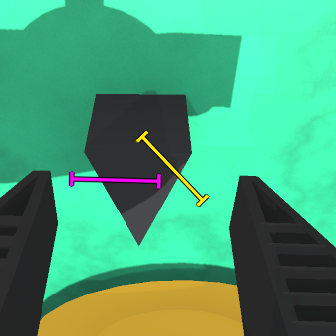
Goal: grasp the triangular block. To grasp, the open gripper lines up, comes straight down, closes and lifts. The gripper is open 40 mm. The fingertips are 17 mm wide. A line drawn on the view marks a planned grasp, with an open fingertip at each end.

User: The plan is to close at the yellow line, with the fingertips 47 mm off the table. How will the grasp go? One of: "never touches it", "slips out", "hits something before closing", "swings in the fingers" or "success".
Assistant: never touches it
